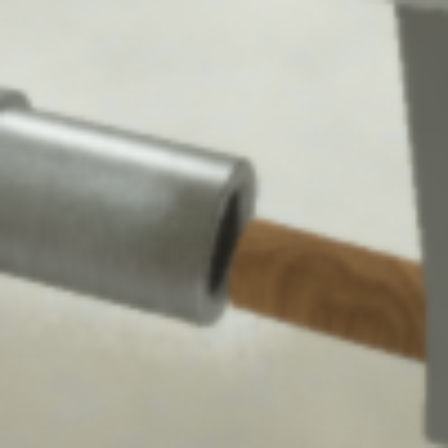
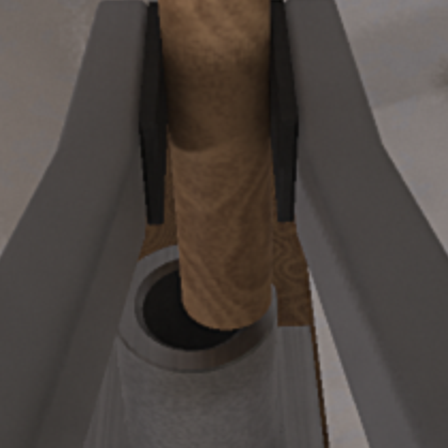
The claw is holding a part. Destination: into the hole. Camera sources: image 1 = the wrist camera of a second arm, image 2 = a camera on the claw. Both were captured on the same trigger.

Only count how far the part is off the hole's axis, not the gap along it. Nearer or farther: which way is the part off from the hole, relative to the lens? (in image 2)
Nearer

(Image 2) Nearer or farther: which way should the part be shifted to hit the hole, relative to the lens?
Farther
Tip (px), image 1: [241, 261]
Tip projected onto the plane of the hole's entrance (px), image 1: [218, 255]
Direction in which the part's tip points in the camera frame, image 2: [0.04, 0.84, 0.54]
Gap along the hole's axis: 3.3 mm
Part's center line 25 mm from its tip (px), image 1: [418, 311]
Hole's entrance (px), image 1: [230, 243]
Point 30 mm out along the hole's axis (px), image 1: [438, 295]
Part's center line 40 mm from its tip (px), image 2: [216, 61]
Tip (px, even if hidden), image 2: [227, 298]
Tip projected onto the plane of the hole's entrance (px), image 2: [227, 313]
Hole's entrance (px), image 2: [194, 301]

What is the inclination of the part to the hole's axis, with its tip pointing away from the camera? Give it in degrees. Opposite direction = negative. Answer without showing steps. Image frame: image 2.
-3.4

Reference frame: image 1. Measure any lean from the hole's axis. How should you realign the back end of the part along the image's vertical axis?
Tilt it up

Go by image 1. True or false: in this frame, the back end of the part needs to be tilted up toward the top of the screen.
True

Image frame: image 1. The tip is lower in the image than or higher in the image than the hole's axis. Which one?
Lower
